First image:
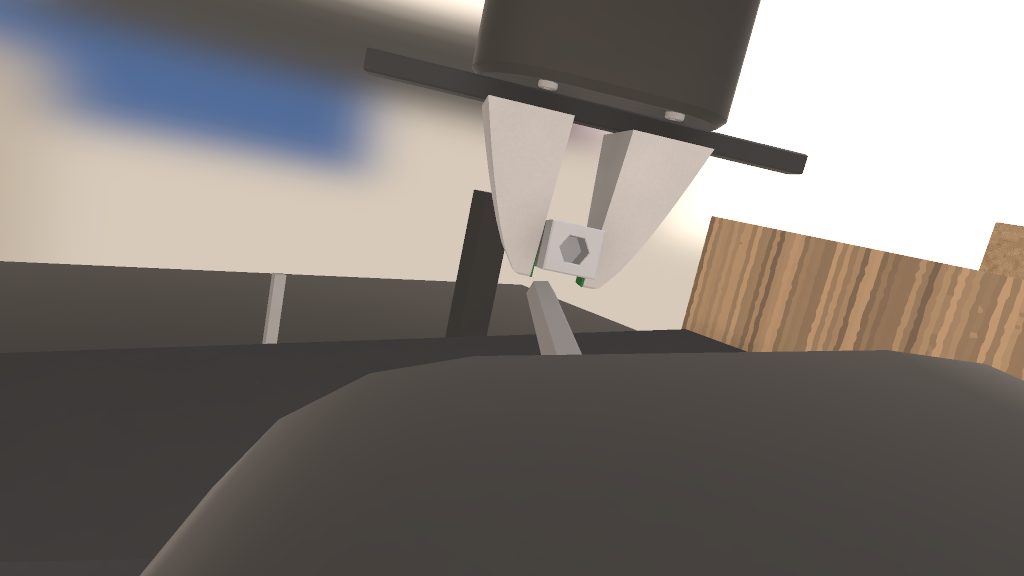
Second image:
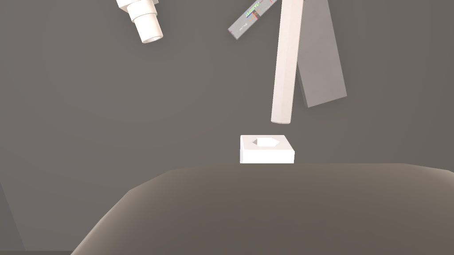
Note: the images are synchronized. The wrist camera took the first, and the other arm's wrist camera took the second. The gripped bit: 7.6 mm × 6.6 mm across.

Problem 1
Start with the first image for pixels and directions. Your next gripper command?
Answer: Tilt the gripped bit's rear end 5° right and 7° up in the image, pivoting on its tip. Twist it 13° clockwise, as seen from its rear end. Move the gripped bit 10 mm right and 11 mm up in the image. Then push it straight in.
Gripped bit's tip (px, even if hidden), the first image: (540, 292)
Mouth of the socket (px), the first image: (574, 250)
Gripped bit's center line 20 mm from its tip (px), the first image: (547, 312)
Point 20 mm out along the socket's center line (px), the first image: (593, 253)
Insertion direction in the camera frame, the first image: [-0.12, -0.11, 0.99]
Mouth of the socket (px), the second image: (265, 141)
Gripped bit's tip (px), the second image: (280, 122)
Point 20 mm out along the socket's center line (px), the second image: (268, 76)
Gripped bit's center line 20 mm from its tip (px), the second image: (286, 64)
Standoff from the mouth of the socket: 2 mm
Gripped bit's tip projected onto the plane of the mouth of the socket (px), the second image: (280, 129)
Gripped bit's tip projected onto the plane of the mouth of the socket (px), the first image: (538, 291)
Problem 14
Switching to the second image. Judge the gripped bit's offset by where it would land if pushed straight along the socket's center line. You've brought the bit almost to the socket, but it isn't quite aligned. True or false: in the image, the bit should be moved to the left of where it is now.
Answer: True
